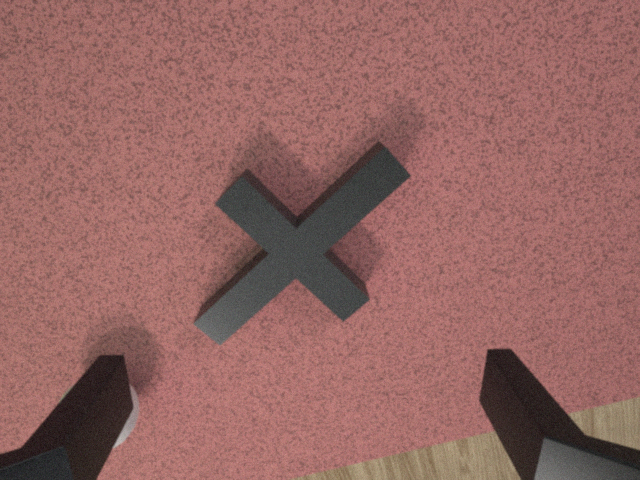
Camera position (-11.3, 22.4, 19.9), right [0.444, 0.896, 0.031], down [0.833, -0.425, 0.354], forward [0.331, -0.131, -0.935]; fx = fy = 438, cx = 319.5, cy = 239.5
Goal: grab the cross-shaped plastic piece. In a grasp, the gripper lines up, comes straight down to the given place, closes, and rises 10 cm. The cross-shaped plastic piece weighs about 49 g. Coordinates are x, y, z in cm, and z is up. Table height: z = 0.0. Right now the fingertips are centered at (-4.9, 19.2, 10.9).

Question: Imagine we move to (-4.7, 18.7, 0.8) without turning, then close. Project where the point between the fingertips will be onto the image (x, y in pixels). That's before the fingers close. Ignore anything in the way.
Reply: (300, 246)

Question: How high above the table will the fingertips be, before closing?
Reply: 0.8 cm

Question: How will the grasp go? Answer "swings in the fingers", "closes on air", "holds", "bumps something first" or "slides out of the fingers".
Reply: holds
